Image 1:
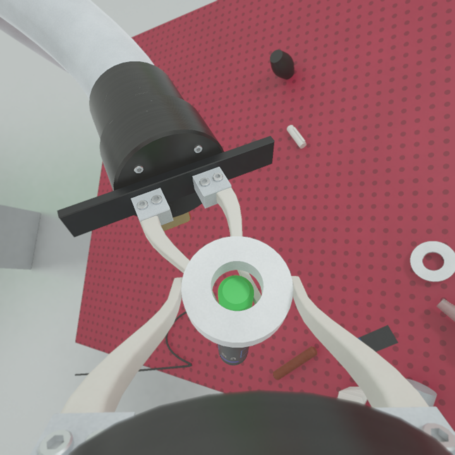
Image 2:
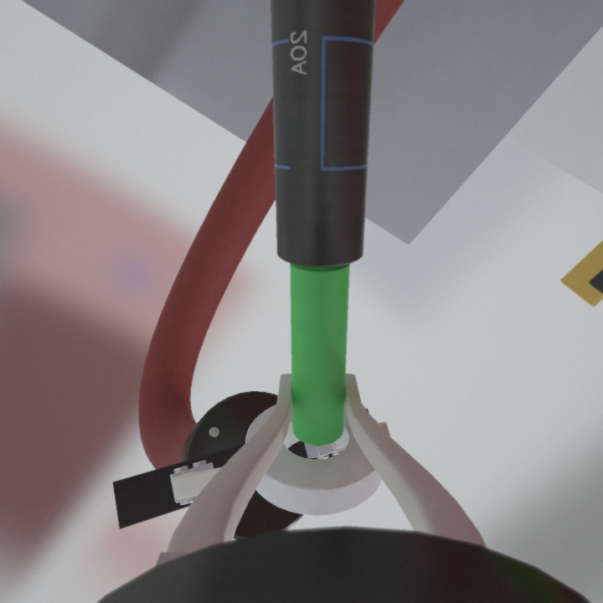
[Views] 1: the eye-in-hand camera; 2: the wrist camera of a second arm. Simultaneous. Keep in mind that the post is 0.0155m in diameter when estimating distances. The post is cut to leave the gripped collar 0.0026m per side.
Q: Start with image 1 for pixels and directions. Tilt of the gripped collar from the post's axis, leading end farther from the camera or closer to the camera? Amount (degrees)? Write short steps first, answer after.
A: If it were straight, the gripped collar would be seen about 19° from end-on
It's seen about 19° from end-on
Its rear end leans 19 - 19 = 0°
Answer: 0 degrees

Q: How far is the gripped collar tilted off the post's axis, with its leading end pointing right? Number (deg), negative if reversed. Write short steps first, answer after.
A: Leading end at [236, 293]
10 mm back along its center line: [237, 284]
If it were straight, that would be at [237, 284]
The difference has a component of 0.1 px left
At about 2.58 px/mm, that's 0.1 / 2.58 = 0.0 mm
Its rear end leans asin(0.0 / 10) = 0° that way
Answer: 0

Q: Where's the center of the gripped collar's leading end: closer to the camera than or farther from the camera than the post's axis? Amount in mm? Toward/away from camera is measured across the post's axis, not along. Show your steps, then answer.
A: Image 1: leading end at [236, 293], post at [236, 290]
Image 2: leading end at [315, 436], post at [317, 433]
Let g be the gap along the axis, d the offset away from image 1's camera, and s the offset to the right in image 1
s ≈ 0.4 mm
In image 1 it looks -1.0 mm out along the axis: 0.34 g + 0.94 d = -1.0
In image 2 it looks 0.8 mm out along the axis: 0.78 g + 0.54 d - 0.32 s = 0.8
Solving: g = 2.6 mm, d = -2.0 mm
Answer: 2.0 mm closer
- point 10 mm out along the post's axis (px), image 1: [236, 281]
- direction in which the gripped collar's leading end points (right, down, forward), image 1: [0.00, 0.51, 0.86]
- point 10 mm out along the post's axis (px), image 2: [317, 459]
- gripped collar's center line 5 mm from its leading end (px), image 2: [315, 449]
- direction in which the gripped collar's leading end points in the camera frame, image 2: [0.00, -0.93, -0.37]
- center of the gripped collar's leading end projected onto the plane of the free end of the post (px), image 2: [315, 429]
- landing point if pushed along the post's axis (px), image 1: [236, 295]
